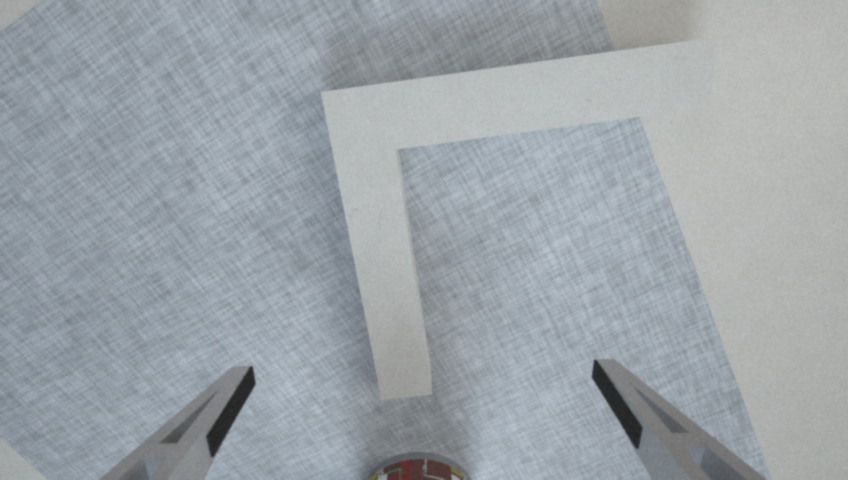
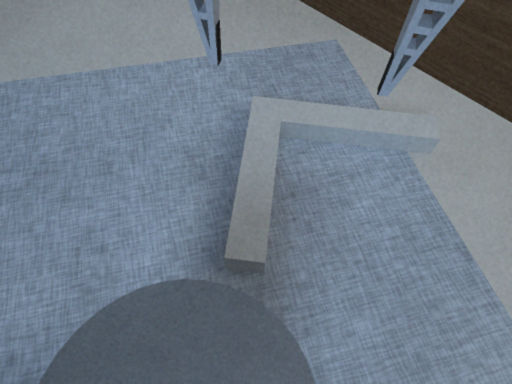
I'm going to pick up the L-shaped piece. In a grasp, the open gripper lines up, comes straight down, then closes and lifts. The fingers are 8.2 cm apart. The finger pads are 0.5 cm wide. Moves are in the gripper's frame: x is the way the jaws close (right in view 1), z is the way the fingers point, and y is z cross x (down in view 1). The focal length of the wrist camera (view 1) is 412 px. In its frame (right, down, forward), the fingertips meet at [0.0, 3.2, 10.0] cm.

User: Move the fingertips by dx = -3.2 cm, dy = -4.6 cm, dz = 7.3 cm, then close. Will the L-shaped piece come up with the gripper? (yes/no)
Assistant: no

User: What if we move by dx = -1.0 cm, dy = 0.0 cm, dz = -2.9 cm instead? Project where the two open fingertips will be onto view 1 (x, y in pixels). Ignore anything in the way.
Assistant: [132, 479] and [598, 470]

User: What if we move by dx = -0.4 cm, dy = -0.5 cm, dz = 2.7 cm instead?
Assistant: [271, 303] and [544, 298]
